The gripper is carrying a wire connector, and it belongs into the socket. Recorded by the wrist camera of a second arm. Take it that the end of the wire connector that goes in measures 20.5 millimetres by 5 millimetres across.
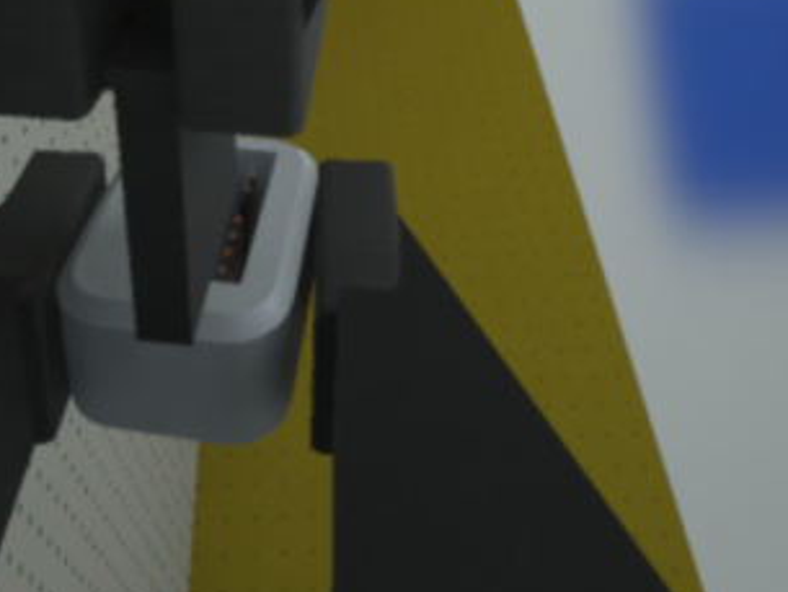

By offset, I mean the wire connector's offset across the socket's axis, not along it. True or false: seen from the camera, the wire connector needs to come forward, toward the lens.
False
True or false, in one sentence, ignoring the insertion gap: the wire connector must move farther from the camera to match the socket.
True, it must move farther from the camera.
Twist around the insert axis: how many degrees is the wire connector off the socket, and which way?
2°, counterclockwise
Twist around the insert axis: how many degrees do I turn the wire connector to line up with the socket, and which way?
2°, clockwise
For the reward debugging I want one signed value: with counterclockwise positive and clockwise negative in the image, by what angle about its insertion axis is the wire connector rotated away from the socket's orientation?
2°
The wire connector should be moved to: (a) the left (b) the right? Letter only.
b
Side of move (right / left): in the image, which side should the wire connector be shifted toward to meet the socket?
Right
